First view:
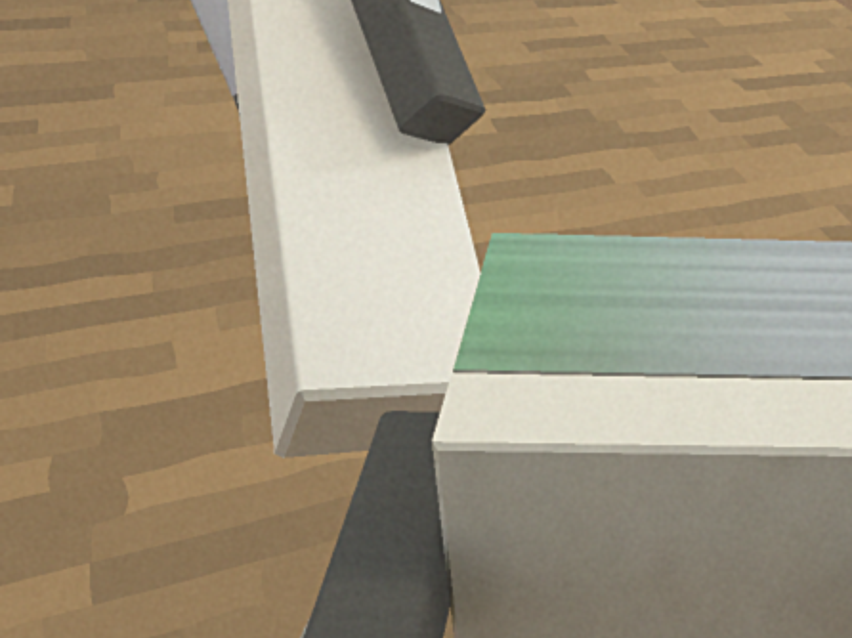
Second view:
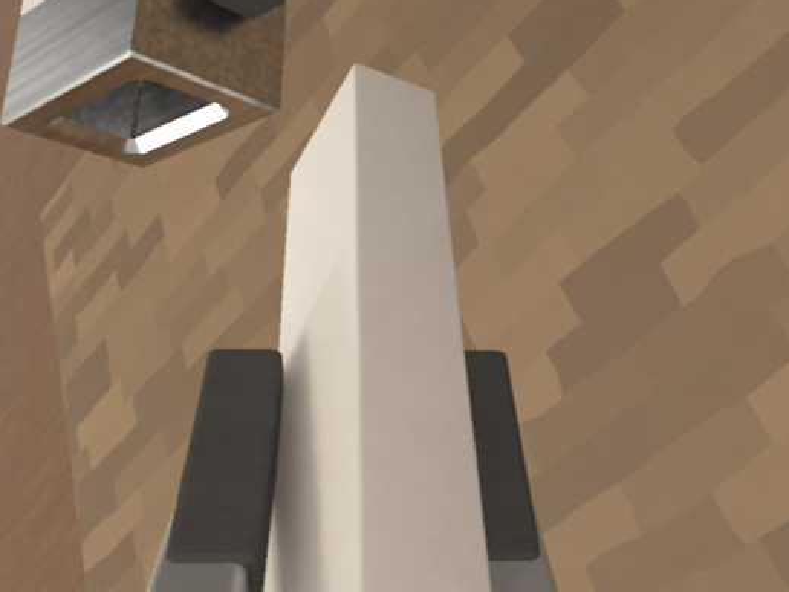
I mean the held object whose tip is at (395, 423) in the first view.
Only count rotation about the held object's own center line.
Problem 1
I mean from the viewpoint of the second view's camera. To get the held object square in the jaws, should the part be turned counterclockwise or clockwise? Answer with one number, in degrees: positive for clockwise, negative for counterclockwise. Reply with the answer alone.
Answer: -24
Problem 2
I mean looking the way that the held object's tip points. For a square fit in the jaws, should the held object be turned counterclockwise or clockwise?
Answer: counterclockwise
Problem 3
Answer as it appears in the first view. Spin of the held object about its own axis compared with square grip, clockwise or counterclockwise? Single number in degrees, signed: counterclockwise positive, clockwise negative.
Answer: 24
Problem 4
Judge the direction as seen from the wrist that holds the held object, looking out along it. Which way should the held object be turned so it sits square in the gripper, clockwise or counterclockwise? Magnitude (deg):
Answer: counterclockwise, 24°
